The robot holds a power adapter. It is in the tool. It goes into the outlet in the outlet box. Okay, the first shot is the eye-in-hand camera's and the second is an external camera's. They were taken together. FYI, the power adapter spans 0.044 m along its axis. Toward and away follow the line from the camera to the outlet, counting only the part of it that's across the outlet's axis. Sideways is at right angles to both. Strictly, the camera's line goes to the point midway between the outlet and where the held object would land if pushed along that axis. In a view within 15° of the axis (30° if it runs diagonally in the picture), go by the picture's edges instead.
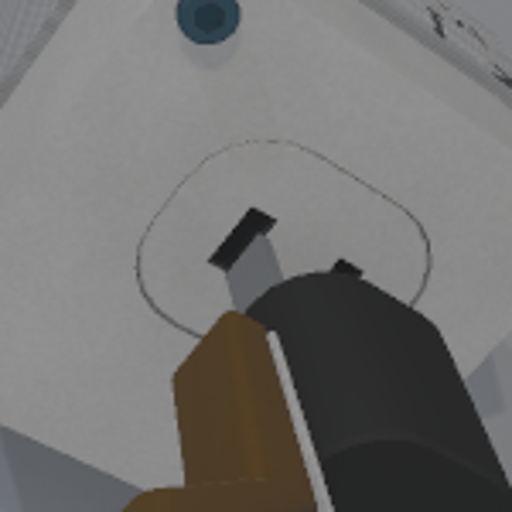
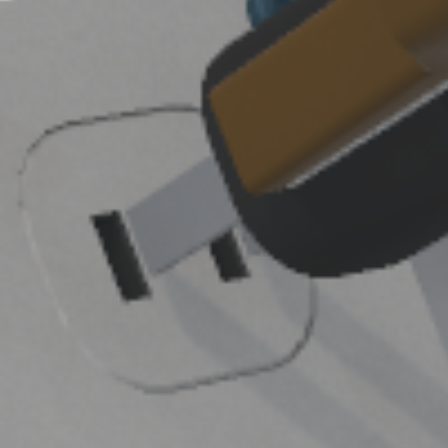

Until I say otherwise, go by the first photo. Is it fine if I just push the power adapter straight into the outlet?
Yes. It's lined up and straight, so guide it straight in.
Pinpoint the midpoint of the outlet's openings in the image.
(286, 266)
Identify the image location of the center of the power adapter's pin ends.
(291, 280)
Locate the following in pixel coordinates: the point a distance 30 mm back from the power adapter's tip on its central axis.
(350, 449)
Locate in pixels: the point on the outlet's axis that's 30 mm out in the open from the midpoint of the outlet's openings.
(344, 431)
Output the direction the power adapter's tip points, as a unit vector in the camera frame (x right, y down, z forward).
[-0.12, -0.64, 0.76]
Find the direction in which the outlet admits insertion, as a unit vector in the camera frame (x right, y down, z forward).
[-0.12, -0.64, 0.76]
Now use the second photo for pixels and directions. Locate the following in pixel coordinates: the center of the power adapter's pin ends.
(191, 234)
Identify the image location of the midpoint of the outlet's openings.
(171, 246)
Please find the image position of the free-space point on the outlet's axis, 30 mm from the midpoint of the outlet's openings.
(381, 112)
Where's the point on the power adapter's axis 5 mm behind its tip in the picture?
(224, 213)
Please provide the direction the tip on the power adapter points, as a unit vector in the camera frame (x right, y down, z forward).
[-0.60, 0.28, 0.75]
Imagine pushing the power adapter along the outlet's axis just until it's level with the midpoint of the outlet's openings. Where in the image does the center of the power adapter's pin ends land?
(171, 247)
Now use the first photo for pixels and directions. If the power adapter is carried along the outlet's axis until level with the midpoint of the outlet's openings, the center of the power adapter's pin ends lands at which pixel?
(286, 267)
